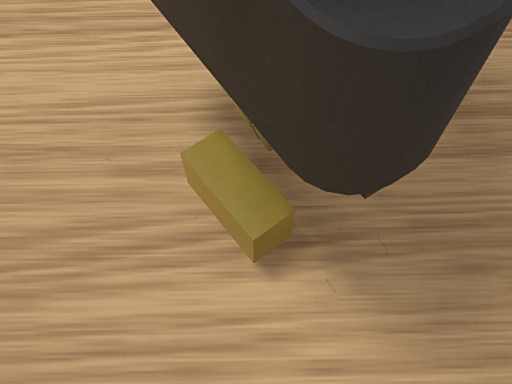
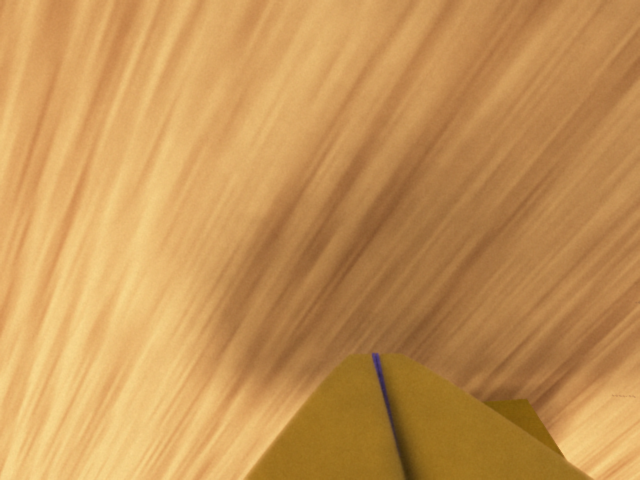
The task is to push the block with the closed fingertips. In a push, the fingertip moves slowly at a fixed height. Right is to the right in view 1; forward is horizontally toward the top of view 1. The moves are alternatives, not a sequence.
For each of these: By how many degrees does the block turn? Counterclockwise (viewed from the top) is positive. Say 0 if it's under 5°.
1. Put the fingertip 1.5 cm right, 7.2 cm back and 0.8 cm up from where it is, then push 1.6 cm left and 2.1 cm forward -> 0
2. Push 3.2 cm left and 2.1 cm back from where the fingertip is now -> 52
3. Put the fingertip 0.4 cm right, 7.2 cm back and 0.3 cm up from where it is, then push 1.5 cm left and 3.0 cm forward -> 0
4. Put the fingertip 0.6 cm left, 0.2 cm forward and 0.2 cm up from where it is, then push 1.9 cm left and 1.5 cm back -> 31
